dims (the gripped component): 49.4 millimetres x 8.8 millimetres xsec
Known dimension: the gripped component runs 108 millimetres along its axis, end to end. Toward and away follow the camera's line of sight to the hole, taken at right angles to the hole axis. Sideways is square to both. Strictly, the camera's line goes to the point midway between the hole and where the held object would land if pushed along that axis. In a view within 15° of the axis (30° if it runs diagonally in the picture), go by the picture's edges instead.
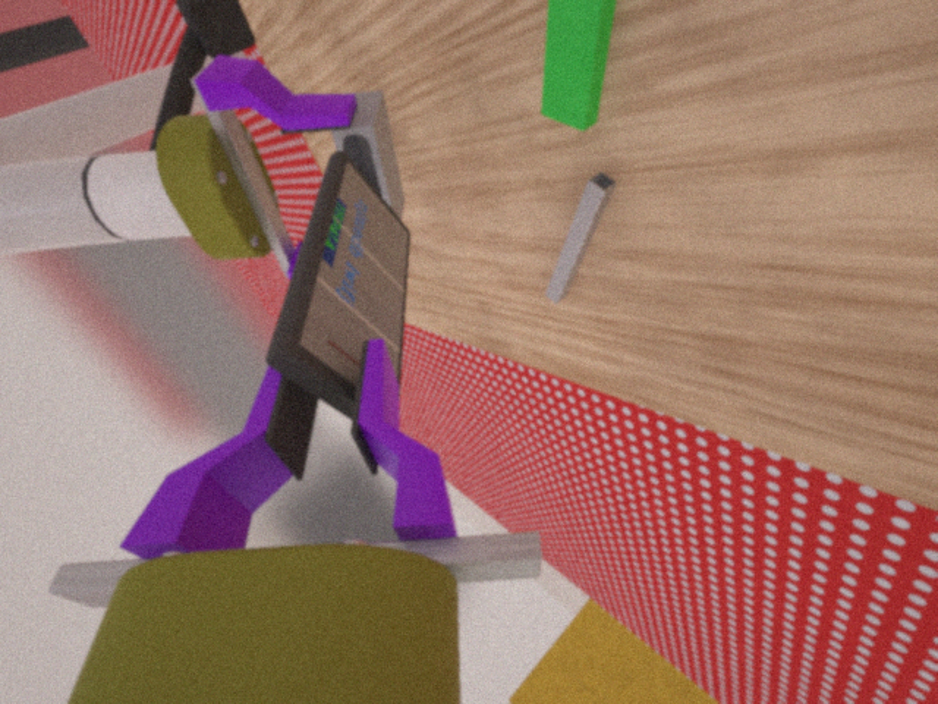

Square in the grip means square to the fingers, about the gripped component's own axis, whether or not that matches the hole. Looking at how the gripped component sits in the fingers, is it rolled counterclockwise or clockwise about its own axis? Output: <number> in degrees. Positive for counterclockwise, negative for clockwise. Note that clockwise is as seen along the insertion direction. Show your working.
Across its tip, its midline runs from [334, 153] to [405, 237]
Square in the fingers, that would run from [358, 145] to [384, 243]
So it's rolled about 26° counterclockwise
=> 26
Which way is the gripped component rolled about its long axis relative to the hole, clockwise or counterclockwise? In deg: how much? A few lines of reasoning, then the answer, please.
Across its tip, its midline runs from [334, 153] to [405, 237]
Matched to the hole, that would run from [358, 145] to [384, 243]
So it's rolled about 26° counterclockwise
=> Counterclockwise, 26°
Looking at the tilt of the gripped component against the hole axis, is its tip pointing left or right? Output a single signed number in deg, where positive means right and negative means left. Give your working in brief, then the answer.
Tip at [372, 198]
50 mm back along its center line: [360, 272]
If it were straight, that would be at [355, 272]
The difference has a component of 5.0 px right
At about 2.8 px/mm, that's 5.0 / 2.8 = 1.8 mm
Its back end leans asin(1.8 / 50) = 2° that way, so its tip points left
=> -2
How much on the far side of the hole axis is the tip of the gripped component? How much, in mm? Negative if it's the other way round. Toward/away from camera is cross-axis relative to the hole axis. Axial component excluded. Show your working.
Tip at [372, 198], hole at [367, 190]
Gap along the axis ≈ 19.9 mm
Pushed straight in, it lands at [378, 175]
Its miss has a component of 17.0 px to the near side
Scale that way ≈ 1.88 px/mm
Offset = 17.0 / 1.88 = 9.0 mm
=> -9.0
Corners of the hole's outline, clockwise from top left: [339, 136], [367, 133], [391, 235], [368, 236]
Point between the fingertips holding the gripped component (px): [340, 367]
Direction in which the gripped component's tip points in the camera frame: [-0.04, -0.76, 0.65]
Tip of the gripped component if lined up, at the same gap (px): [361, 213]
